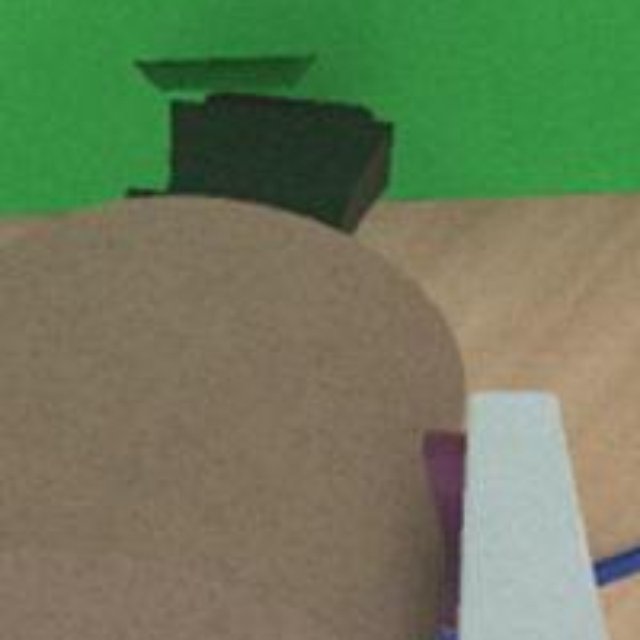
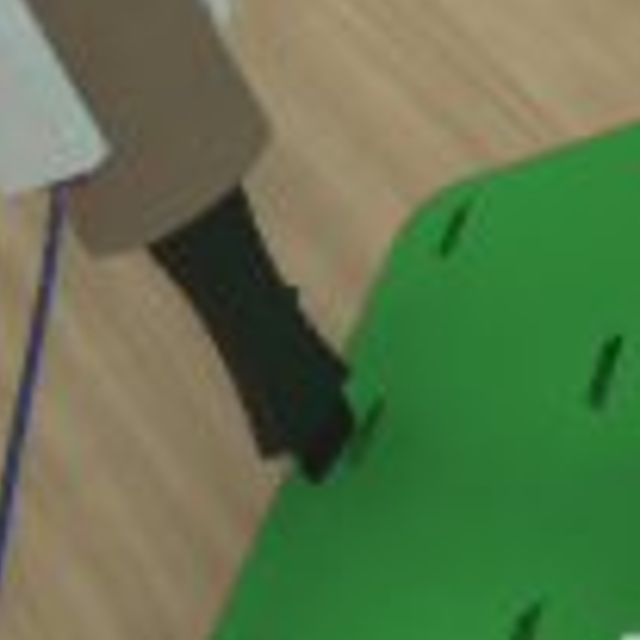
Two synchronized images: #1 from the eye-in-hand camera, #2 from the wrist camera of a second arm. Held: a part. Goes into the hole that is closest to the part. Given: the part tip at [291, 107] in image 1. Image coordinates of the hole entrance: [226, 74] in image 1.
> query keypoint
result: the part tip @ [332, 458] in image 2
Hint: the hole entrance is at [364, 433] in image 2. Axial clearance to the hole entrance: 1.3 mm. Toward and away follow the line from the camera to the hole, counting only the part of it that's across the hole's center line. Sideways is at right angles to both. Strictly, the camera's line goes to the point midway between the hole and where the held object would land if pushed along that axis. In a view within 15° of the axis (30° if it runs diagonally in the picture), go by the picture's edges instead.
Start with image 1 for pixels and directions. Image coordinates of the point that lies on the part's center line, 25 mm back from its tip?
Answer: [255, 225]
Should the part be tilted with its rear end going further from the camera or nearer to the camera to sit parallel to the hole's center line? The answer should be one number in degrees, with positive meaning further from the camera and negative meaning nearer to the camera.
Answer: +4.4
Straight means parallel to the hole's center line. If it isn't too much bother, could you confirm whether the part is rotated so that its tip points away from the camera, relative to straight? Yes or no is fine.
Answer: Yes
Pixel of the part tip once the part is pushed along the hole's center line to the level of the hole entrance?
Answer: [292, 101]
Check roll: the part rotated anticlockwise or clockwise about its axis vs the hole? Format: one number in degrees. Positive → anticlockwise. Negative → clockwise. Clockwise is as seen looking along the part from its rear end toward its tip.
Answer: -6.4
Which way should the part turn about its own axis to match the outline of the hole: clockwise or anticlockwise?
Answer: anticlockwise
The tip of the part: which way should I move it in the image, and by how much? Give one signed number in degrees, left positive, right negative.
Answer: 5.4°
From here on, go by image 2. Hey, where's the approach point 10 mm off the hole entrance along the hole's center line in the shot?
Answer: [328, 384]
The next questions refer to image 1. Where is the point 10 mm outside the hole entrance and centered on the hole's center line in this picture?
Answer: [219, 124]
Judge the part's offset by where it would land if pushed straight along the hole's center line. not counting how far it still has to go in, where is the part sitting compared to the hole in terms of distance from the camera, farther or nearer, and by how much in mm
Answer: farther, 2.1 mm
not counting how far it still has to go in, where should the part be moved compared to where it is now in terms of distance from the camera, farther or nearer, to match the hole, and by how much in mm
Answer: nearer, 2.1 mm
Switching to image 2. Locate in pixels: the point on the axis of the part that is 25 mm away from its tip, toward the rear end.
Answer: [254, 321]
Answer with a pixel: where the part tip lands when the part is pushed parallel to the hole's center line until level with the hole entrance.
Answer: [336, 464]
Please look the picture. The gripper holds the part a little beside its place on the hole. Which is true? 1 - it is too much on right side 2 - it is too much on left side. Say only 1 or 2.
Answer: 2
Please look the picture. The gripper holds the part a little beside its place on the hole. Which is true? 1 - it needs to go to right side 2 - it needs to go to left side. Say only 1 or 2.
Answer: 1
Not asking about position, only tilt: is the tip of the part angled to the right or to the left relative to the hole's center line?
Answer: left
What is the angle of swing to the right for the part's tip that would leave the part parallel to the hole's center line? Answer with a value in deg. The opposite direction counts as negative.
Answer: +7.0
